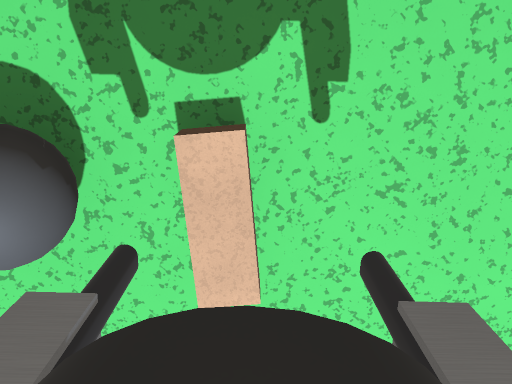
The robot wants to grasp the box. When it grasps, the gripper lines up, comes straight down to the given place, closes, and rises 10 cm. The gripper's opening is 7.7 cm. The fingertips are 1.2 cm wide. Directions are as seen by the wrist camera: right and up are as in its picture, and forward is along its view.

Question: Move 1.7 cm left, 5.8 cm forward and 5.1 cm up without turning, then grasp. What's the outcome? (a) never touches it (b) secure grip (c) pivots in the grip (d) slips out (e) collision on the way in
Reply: b

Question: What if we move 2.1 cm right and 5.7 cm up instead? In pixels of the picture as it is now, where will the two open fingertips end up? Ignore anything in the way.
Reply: [200, 93] and [419, 100]

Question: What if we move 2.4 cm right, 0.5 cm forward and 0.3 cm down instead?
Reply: [210, 265] and [422, 270]

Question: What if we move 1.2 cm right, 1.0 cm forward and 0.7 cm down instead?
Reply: [178, 273] and [383, 279]
